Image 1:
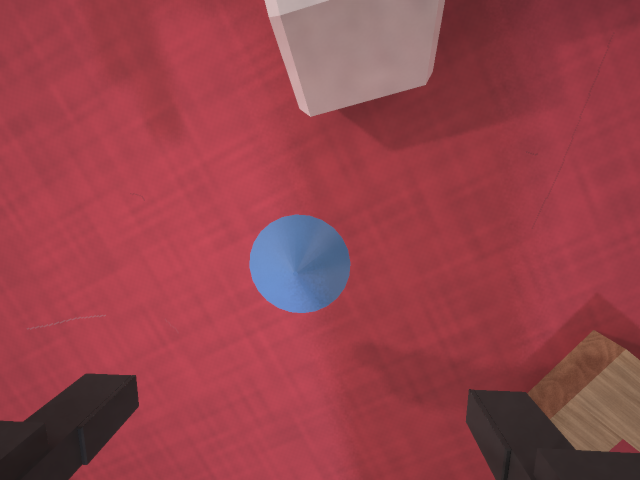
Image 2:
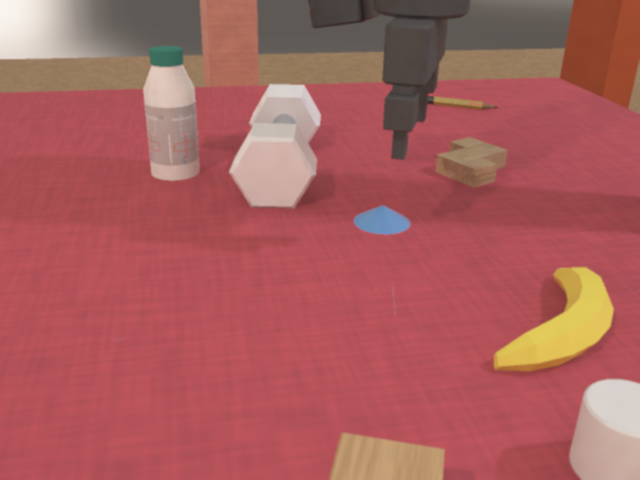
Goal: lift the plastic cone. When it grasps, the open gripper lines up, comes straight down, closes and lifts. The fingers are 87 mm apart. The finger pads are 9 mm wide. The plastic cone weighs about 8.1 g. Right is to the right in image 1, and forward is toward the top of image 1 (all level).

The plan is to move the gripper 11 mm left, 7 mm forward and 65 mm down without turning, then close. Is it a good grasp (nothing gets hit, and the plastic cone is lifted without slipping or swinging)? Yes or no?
No

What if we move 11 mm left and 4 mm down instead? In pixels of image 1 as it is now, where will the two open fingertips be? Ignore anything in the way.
[107, 381] and [420, 394]

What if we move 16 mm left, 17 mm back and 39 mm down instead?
[160, 367] and [381, 376]

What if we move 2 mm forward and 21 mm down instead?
[175, 344] and [442, 354]

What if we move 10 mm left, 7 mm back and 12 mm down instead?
[130, 386] and [415, 399]

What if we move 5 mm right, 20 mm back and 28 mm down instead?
[202, 393] and [448, 404]
